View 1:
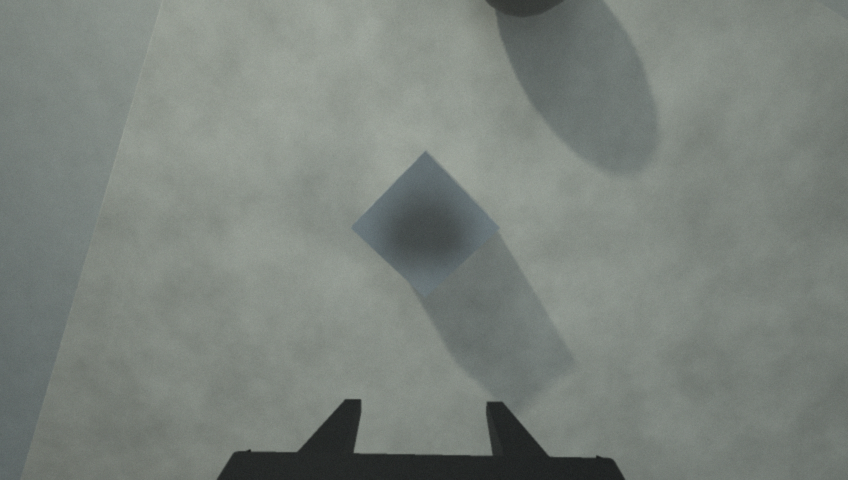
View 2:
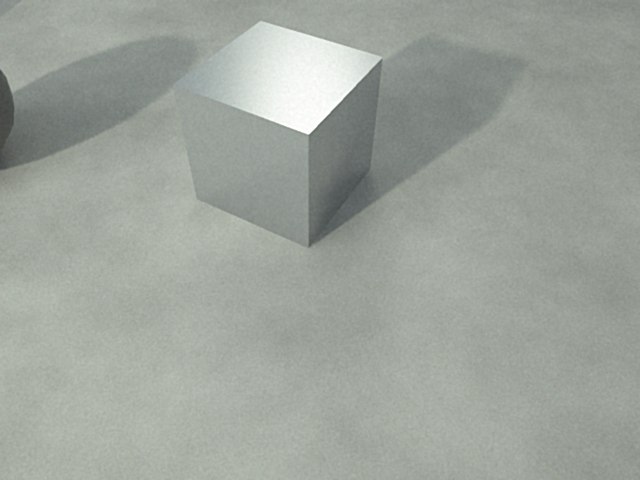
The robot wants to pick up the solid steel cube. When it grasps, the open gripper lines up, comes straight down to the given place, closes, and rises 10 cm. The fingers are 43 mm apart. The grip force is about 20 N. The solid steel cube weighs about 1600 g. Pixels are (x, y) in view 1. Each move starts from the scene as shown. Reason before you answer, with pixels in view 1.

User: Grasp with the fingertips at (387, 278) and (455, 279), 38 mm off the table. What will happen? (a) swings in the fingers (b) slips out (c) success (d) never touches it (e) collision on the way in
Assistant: Way in: clear.
The fingers overlap it by 20 mm from their tips.
They meet a corner or a slope.
That's too steep for friction to hold.
Answer: b

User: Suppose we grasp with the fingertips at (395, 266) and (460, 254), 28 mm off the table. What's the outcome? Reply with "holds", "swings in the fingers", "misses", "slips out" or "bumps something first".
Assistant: Way in: a finger hits the solid steel cube at (463, 261).
Answer: bumps something first
